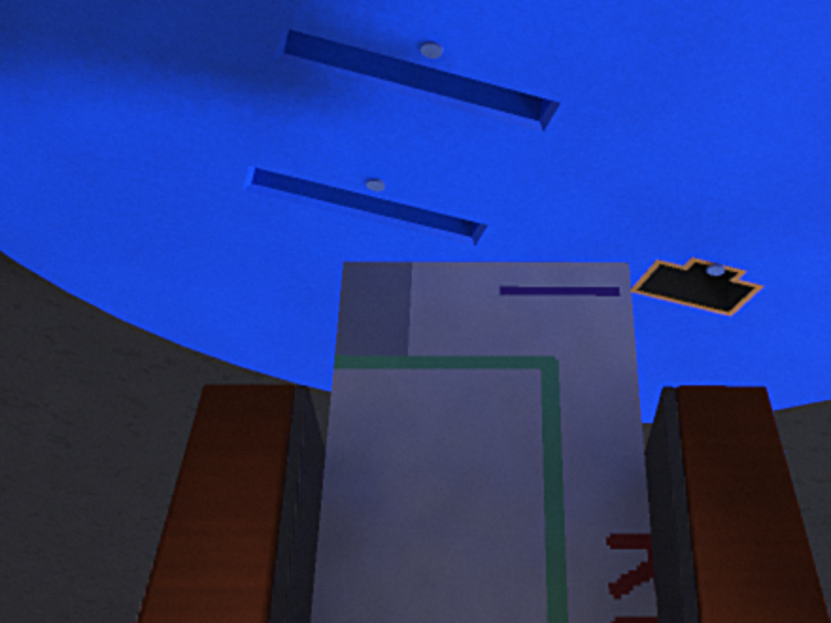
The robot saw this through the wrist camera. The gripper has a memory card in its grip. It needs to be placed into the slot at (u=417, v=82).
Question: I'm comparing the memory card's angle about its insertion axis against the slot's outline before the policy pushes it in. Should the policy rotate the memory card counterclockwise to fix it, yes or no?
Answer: No.
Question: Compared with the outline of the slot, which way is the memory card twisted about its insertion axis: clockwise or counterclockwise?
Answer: It's twisted counterclockwise.
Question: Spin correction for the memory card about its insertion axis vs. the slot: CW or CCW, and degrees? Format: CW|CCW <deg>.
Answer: CW 17
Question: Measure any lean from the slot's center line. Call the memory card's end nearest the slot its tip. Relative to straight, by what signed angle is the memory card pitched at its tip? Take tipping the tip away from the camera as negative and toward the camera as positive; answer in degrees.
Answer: -3°
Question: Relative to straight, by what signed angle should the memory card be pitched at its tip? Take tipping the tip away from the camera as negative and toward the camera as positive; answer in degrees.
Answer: +3°
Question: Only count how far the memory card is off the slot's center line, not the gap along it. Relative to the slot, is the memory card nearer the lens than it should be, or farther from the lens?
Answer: Nearer
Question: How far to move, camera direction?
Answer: 2.0 mm away from the camera.
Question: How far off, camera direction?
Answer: 2.0 mm too close to the camera.
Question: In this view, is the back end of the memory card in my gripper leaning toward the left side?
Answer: No
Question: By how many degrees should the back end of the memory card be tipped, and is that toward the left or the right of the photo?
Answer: 6°, toward the left.
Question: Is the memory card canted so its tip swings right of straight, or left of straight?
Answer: Left
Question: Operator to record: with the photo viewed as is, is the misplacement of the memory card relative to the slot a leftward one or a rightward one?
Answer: Rightward
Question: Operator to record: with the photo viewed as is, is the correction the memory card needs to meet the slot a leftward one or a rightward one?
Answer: Leftward
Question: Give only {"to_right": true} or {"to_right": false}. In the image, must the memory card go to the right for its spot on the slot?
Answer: {"to_right": false}
